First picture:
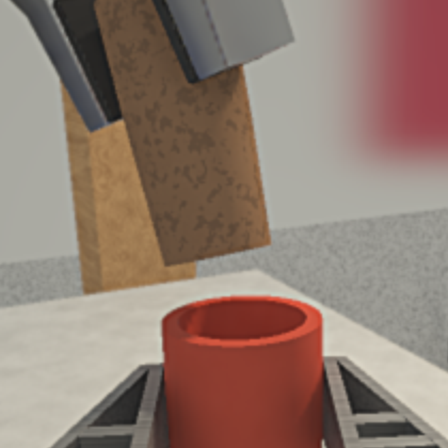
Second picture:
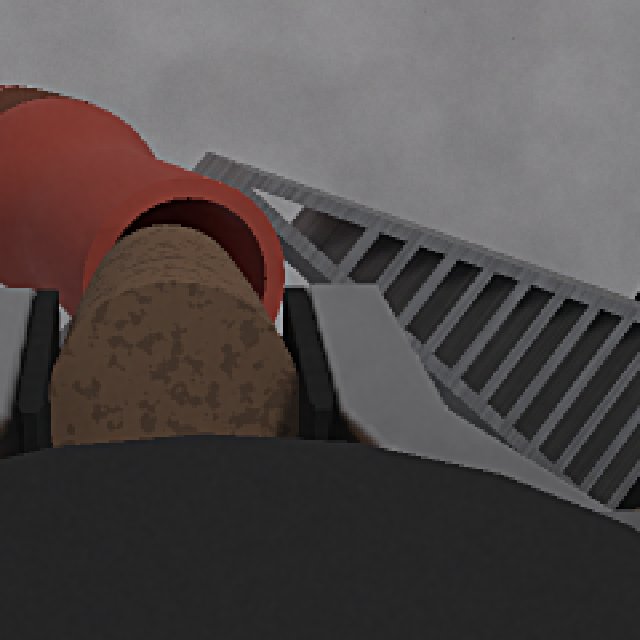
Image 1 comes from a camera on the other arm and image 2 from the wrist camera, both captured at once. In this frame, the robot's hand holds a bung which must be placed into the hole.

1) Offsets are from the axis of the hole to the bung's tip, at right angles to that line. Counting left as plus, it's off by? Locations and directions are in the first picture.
3.4 mm
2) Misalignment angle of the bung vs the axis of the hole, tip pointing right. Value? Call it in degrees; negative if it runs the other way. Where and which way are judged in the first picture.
9.7
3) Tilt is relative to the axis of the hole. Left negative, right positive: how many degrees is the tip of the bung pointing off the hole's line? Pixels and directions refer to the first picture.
9.7°
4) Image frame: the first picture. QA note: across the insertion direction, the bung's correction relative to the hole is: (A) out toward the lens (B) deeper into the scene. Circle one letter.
A
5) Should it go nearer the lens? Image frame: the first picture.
Yes
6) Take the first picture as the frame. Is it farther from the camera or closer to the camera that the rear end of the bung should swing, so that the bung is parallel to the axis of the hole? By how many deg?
closer, 11.7°
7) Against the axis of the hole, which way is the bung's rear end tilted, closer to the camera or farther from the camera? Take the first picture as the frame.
farther
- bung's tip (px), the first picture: [218, 255]
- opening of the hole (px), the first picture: [242, 318]
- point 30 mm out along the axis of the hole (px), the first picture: [235, 124]
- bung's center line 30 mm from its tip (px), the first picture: [177, 66]
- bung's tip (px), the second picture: [166, 300]
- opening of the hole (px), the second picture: [186, 282]
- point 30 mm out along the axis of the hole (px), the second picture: [275, 340]
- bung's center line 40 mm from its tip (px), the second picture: [174, 405]
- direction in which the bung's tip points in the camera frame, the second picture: [-0.03, -0.09, 1.00]
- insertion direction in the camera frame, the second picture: [-0.29, -0.08, 0.95]
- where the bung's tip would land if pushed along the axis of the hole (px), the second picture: [144, 284]
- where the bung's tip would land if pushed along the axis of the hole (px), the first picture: [221, 311]
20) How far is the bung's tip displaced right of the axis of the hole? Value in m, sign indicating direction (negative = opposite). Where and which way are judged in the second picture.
-0.0052
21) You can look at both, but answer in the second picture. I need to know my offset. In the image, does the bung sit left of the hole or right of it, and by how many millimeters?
Left of it, 5.2 mm
